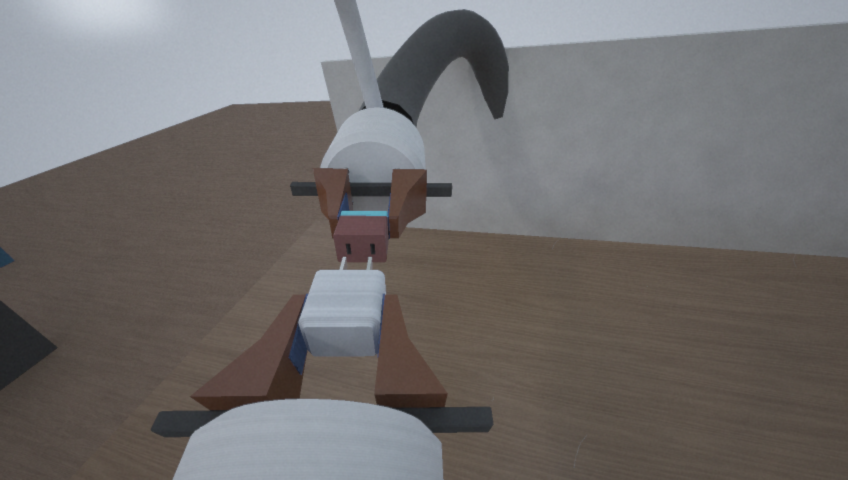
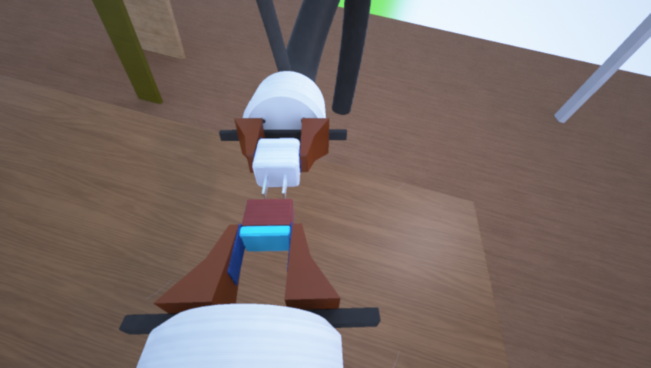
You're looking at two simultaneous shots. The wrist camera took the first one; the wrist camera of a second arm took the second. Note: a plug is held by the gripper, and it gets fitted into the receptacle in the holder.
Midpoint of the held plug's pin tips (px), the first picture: (358, 261)
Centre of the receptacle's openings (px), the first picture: (360, 249)
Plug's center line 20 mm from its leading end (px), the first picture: (352, 290)
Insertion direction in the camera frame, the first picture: [-0.02, -0.60, 0.80]
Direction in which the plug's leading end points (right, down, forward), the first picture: [-0.02, -0.60, 0.80]
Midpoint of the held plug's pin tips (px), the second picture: (273, 196)
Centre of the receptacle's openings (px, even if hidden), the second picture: (272, 208)
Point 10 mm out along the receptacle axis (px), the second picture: (273, 196)
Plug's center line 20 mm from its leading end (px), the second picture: (276, 174)
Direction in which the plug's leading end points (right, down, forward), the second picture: [0.03, 0.73, -0.68]
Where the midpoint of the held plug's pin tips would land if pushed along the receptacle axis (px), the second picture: (272, 208)
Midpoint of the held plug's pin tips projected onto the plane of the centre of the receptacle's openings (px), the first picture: (360, 249)
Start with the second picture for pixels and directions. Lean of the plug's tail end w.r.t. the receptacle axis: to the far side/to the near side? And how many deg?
0°
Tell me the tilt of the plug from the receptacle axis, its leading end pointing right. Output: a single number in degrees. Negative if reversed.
0
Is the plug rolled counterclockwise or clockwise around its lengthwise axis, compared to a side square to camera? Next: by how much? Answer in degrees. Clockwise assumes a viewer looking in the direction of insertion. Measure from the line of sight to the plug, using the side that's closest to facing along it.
13° clockwise
